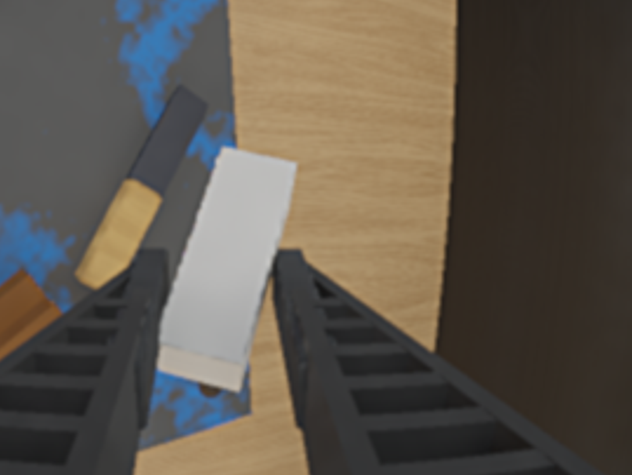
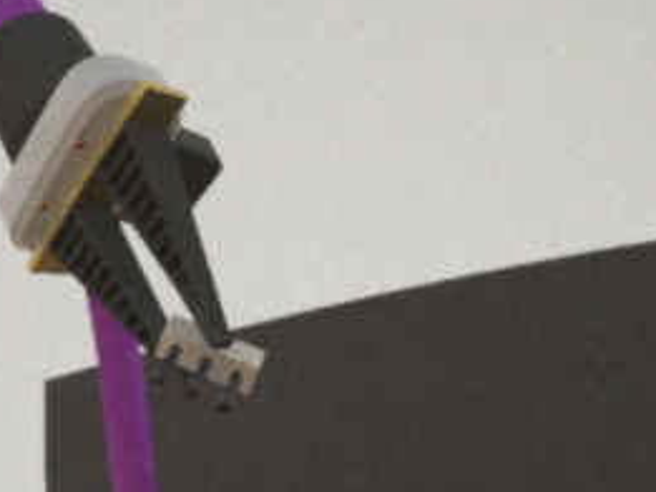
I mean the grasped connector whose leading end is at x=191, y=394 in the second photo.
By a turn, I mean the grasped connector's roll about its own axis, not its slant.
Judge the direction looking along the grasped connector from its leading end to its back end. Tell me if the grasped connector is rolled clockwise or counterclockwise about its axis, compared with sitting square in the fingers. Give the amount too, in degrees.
15° counterclockwise
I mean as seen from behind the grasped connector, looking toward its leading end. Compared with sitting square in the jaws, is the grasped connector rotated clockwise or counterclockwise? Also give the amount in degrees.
15° clockwise
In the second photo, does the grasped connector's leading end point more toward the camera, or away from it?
toward
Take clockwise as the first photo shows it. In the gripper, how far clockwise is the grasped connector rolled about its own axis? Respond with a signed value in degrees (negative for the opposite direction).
15
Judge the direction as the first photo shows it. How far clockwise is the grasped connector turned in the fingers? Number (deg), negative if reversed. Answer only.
15
